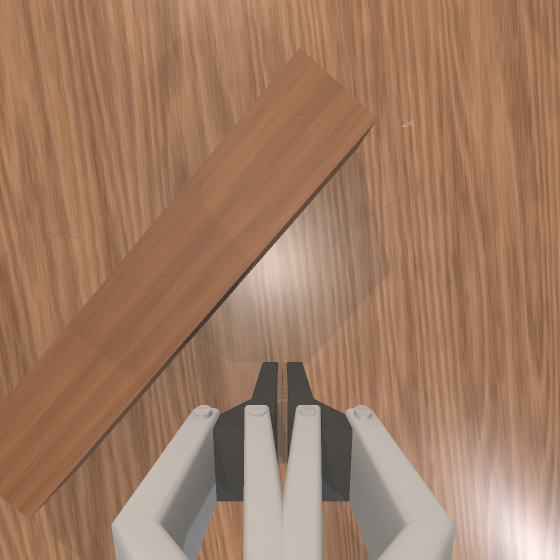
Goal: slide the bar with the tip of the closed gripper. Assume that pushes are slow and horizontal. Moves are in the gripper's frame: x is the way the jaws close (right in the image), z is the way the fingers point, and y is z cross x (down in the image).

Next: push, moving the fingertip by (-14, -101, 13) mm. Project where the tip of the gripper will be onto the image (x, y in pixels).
(244, 124)

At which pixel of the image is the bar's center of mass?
(171, 292)

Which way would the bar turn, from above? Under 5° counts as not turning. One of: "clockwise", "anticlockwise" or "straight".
anticlockwise
